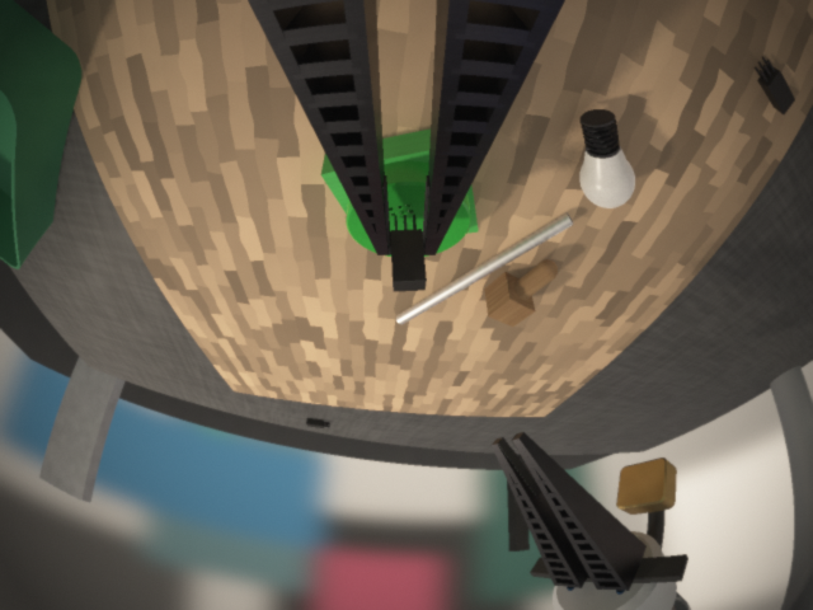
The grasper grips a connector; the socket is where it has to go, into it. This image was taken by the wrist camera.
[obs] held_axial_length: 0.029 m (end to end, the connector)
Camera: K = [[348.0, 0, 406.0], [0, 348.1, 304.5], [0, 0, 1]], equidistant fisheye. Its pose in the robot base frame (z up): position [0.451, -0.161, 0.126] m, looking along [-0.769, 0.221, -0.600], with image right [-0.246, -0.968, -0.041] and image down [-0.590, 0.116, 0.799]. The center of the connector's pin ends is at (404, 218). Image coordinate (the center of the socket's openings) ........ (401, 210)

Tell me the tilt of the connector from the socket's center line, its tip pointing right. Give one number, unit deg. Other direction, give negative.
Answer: -2
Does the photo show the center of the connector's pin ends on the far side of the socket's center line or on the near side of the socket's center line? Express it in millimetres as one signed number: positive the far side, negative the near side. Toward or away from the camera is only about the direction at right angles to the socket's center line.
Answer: 3
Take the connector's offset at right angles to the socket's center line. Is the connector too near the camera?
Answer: No
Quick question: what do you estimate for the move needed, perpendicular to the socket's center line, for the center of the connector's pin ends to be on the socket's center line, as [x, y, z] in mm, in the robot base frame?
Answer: [3.1, 0.6, 0.8]
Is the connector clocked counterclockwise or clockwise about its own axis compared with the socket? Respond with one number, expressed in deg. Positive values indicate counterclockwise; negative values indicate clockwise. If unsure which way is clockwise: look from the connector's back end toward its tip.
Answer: -14
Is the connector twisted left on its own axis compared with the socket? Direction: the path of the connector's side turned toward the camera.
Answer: no
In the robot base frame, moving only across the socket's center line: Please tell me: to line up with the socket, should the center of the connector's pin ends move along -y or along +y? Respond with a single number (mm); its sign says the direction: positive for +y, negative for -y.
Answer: 1
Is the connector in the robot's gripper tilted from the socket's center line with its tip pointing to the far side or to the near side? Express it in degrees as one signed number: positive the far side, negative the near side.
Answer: -2
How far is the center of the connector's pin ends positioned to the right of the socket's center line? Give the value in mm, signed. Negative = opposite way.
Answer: 1
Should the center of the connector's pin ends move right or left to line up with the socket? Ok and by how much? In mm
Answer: left, 1 mm
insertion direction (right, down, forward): [-0.02, -0.91, 0.40]
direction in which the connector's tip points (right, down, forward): [-0.06, -0.92, 0.38]
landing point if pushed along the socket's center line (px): (404, 215)
